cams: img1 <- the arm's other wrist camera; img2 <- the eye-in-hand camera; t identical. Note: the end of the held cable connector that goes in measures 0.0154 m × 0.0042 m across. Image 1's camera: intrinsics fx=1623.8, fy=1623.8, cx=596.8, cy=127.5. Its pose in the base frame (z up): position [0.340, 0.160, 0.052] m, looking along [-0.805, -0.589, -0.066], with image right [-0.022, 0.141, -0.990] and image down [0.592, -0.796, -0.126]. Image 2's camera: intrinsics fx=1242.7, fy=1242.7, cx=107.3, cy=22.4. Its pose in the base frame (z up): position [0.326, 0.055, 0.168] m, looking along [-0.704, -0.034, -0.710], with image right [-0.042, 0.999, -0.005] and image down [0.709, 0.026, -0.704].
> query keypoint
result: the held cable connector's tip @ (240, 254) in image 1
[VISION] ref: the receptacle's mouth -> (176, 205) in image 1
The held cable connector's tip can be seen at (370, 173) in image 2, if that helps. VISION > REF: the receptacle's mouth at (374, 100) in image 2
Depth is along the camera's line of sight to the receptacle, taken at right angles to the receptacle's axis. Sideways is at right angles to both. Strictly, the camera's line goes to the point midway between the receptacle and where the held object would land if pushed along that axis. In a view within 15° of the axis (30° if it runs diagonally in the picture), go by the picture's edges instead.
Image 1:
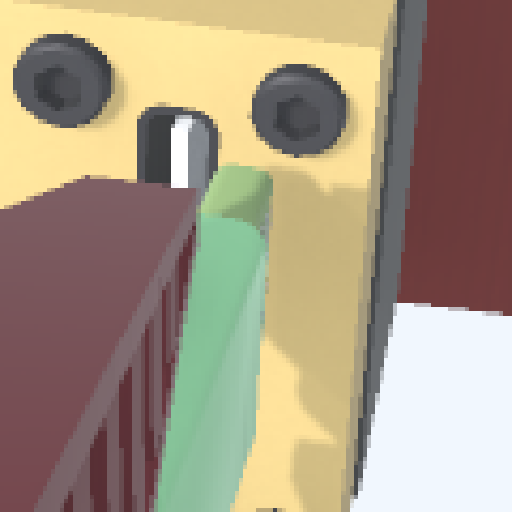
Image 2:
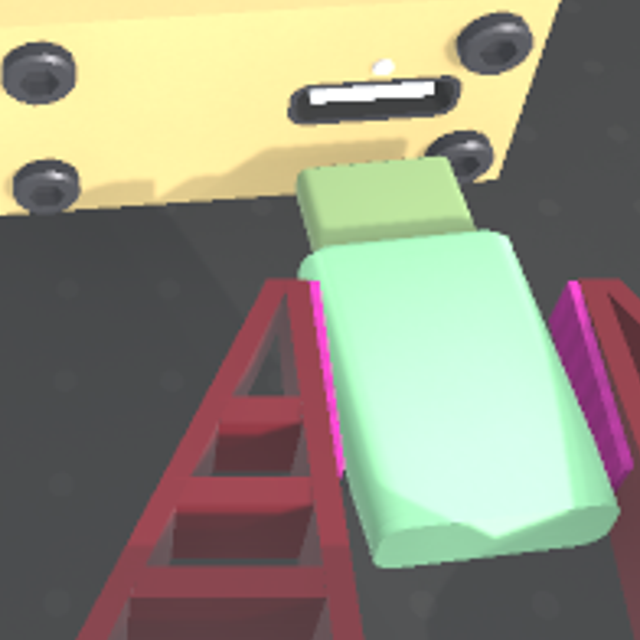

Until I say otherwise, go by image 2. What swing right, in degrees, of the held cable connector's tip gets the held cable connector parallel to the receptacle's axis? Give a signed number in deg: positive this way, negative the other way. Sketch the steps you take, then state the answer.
Tip at (370, 173)
30 mm back along its center line: (467, 454)
If it were straight, that would be at (454, 459)
The difference has a component of 14.0 px right
At about 12.25 px/mm, that's 14.0 / 12.25 = 1.1 mm
Its back end leans asin(1.1 / 30) = 2° that way, so its tip points left
Final answer: +2
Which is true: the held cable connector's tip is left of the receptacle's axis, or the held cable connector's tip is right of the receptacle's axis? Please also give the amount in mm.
2.4 mm left
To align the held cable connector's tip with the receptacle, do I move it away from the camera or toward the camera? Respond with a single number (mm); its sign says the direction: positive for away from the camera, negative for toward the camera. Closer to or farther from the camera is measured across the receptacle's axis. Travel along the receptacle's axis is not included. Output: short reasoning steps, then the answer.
Image 2: tip at (370, 173), receptacle at (374, 100)
Image 1: tip at (240, 254), receptacle at (176, 205)
Let g be the gap along the axis, d the offset away from image 2's camera, and s the offset to the right in image 2
s ≈ -2.4 mm
In image 2 it looks 6.9 mm out along the axis: 0.78 g + 0.62 d + 0.01 s = 6.9
In image 1 it looks 1.6 mm out along the axis: 0.57 g - 0.49 d - 0.66 s = 1.6
Solving: g = 4.6 mm, d = 5.3 mm
Final answer: -5.3
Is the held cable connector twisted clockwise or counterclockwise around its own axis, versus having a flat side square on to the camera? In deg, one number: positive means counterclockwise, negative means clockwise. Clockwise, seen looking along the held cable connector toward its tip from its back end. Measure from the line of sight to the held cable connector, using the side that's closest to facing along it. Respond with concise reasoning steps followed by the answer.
Across its tip, its midline runs from (295, 180) to (445, 166)
Square to the camera, that would run from (297, 196) to (445, 150)
So it's rolled about 20° clockwise
Final answer: -20
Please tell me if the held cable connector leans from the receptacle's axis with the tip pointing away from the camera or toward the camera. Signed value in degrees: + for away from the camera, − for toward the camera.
0
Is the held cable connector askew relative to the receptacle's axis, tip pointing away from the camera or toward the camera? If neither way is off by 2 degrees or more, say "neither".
neither
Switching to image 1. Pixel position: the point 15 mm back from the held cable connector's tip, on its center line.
(191, 373)
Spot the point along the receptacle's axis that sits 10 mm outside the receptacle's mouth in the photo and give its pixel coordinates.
(143, 279)
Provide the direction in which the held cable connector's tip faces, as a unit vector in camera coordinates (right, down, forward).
[0.02, -0.46, 0.89]
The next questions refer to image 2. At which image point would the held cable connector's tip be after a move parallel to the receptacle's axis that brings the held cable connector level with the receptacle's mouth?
(360, 138)
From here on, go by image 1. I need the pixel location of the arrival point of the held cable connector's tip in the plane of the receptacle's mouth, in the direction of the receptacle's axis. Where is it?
(252, 221)
